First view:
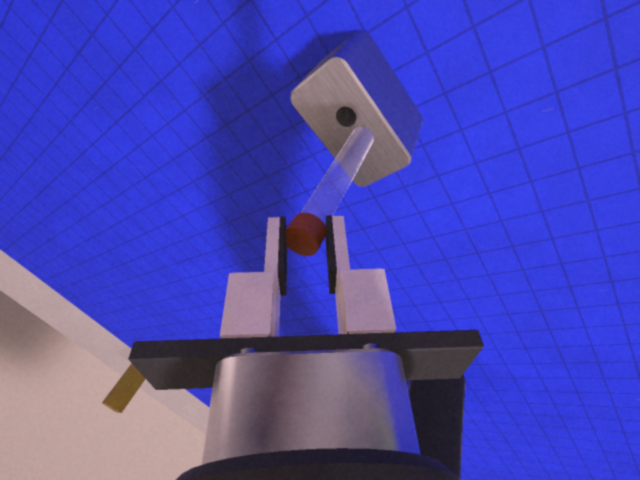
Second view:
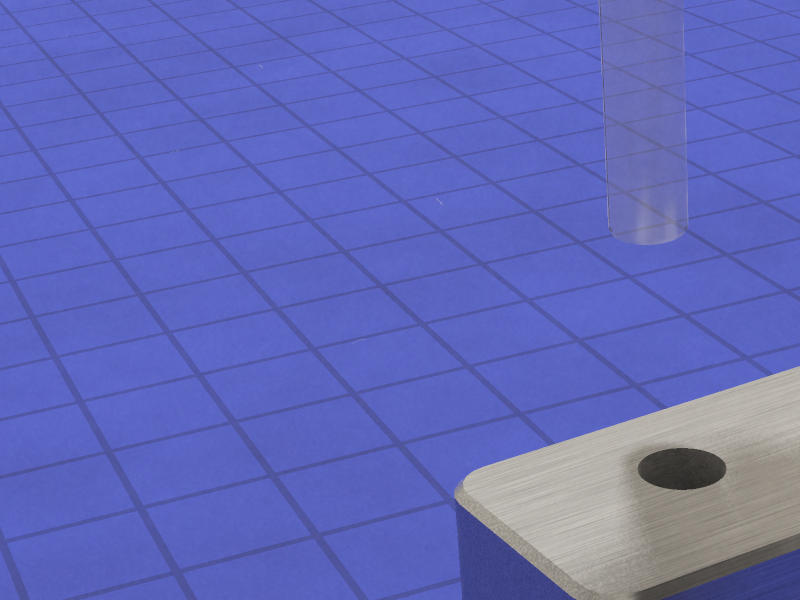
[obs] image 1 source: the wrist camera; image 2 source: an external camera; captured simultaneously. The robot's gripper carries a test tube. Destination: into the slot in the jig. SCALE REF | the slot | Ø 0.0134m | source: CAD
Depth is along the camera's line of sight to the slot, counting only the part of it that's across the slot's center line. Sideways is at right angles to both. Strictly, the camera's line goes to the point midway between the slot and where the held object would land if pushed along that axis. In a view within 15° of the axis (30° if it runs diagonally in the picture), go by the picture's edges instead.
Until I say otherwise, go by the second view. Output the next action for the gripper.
Shift the test tube 0.42 cm to the right and 1.91 cm nearer to the camera. Then slide it straight in.
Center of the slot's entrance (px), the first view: (346, 116)
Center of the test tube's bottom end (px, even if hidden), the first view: (363, 136)
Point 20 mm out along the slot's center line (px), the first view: (336, 132)
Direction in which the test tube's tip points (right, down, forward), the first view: [0.36, -0.66, 0.66]
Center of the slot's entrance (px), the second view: (681, 468)
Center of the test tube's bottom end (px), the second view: (648, 230)
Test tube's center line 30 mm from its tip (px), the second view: (642, 44)
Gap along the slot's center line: 3.14 cm
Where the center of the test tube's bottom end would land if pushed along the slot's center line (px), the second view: (653, 412)
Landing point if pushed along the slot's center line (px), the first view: (376, 111)
